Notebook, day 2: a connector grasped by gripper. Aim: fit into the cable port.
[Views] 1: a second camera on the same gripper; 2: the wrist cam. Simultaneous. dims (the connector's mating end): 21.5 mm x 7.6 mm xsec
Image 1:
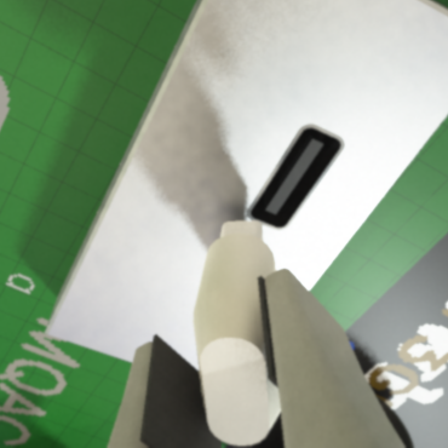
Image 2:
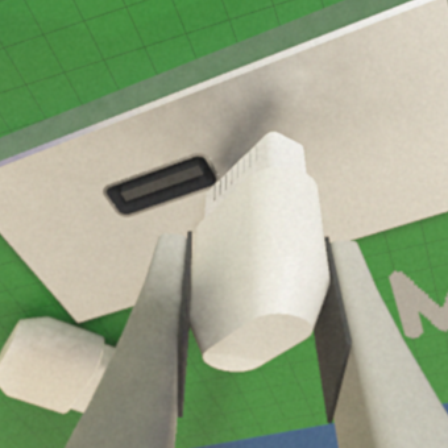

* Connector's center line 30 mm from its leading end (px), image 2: (255, 337)
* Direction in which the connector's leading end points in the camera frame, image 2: [0.03, -0.64, 0.77]
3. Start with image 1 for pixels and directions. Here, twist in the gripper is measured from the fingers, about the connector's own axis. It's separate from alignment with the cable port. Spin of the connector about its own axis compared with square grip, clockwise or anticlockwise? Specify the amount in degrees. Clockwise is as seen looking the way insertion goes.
Clockwise, 31 degrees
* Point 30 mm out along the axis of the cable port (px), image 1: (323, 298)
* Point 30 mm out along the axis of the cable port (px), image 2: (138, 317)
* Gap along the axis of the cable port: 5.2 mm
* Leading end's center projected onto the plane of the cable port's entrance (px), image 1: (244, 252)
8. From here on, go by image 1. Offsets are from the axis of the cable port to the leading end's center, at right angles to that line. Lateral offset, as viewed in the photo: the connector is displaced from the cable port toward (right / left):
Left
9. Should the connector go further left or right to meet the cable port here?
right
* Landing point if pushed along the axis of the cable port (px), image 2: (251, 155)
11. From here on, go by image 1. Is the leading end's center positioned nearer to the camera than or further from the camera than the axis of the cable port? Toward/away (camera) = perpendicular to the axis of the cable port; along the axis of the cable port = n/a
Further
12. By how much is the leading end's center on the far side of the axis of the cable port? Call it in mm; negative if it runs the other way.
+15.4
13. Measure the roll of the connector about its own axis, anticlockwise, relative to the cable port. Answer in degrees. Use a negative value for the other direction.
+32
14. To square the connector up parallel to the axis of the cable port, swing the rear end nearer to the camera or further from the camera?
Further
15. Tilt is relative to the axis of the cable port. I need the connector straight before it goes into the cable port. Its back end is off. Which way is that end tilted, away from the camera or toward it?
Toward the camera.
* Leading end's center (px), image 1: (246, 270)
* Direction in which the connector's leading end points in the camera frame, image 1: [0.12, -0.35, 0.93]
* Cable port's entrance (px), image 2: (161, 186)
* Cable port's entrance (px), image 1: (294, 180)
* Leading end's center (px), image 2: (252, 172)
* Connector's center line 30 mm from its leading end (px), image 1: (236, 388)
